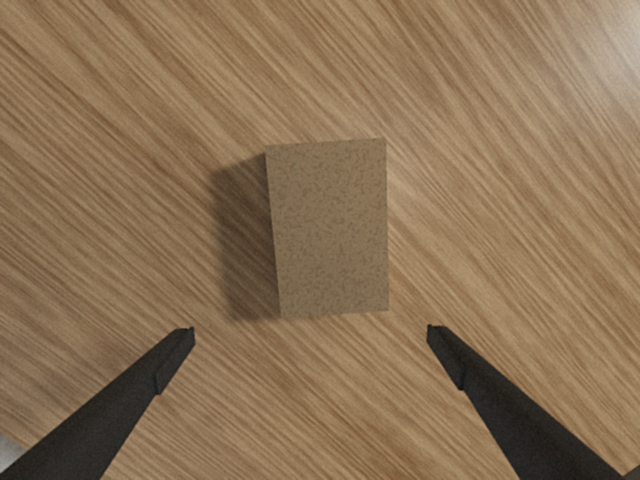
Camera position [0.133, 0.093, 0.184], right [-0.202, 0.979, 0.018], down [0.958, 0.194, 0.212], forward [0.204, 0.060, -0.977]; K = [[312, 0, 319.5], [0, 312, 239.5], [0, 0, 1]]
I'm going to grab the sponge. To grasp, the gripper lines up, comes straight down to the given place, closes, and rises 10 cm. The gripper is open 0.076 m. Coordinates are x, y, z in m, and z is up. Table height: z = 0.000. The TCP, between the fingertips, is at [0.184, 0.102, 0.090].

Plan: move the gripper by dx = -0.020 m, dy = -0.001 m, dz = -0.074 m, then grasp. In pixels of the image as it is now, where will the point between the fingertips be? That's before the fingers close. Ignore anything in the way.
[318, 232]

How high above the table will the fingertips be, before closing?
0.016 m

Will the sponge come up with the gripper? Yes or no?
Yes

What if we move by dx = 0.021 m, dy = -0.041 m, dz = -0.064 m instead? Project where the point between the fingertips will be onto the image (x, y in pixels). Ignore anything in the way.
[230, 295]

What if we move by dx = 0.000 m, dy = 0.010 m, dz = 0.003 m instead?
[340, 344]
